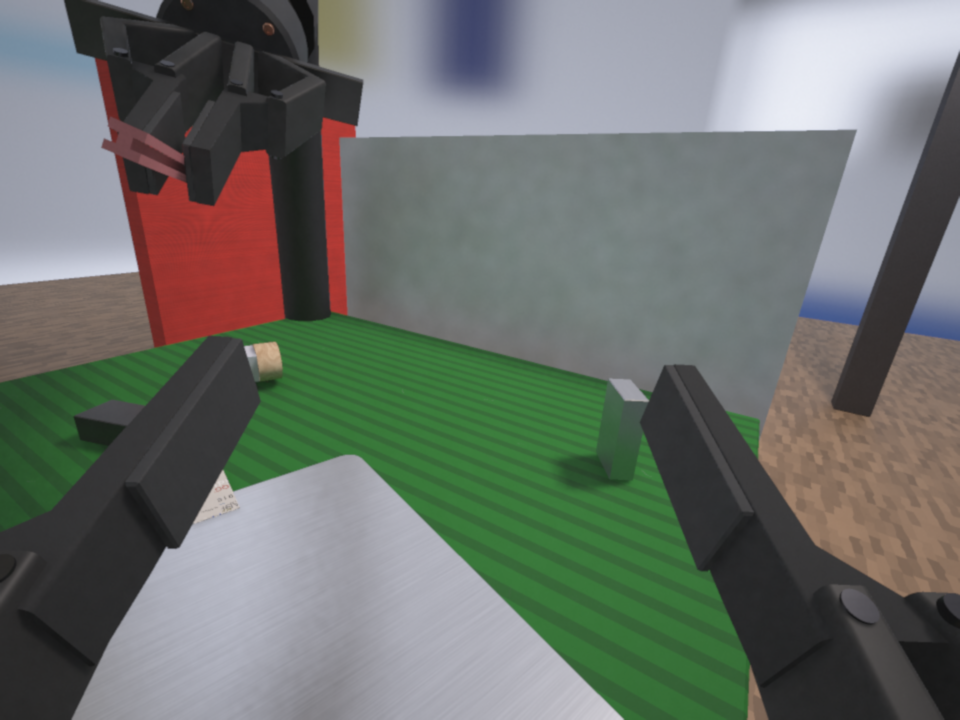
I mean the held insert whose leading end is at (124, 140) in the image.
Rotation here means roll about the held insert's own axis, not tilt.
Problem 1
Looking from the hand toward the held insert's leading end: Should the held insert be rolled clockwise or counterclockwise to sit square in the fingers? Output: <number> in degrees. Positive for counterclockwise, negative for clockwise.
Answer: -14.1
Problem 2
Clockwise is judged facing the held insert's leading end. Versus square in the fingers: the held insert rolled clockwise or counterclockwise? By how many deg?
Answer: 14.1° clockwise
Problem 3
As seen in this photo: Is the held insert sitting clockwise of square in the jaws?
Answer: yes
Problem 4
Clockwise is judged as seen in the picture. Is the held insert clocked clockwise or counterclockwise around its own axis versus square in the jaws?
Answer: clockwise
